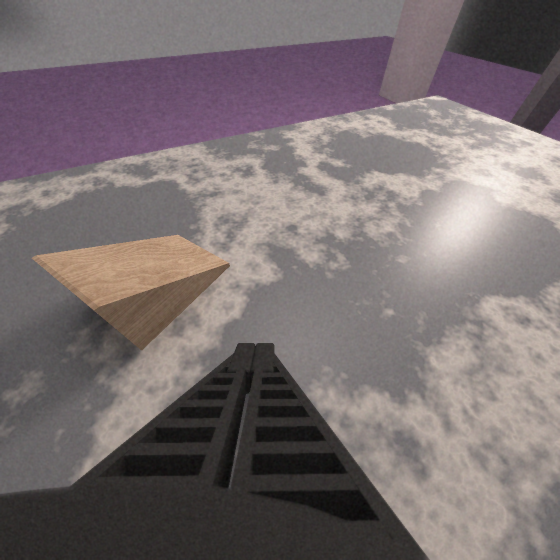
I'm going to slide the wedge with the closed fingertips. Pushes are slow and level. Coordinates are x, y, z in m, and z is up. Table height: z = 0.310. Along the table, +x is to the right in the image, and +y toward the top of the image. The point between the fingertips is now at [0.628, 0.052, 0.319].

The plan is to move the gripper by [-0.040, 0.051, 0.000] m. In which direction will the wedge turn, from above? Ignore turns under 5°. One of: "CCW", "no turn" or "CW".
CCW
